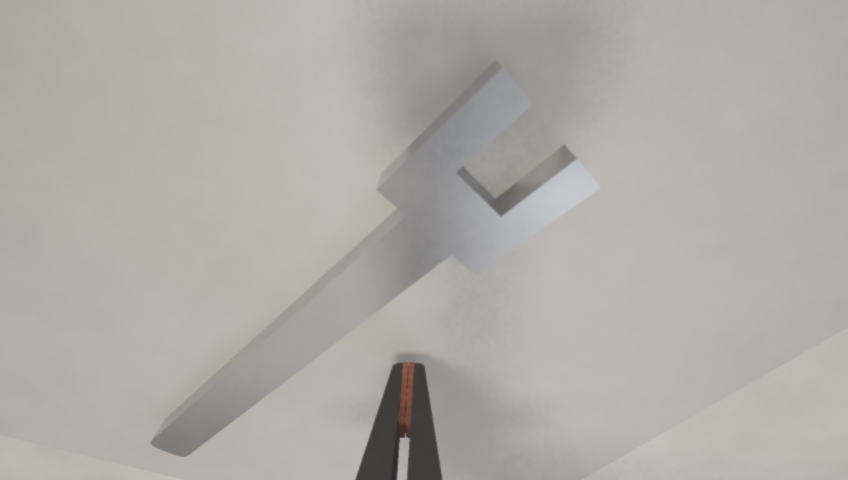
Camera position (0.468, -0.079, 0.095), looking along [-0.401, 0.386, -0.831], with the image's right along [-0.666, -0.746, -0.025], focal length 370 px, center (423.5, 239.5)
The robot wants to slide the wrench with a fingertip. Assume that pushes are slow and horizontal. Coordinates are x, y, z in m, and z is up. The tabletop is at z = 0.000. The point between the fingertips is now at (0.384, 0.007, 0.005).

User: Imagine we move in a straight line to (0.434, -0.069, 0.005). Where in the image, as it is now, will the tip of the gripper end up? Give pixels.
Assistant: (495, 142)

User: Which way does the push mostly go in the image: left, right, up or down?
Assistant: up

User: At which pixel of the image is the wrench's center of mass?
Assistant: (315, 321)

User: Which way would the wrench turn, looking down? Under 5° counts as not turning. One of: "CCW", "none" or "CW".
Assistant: CCW
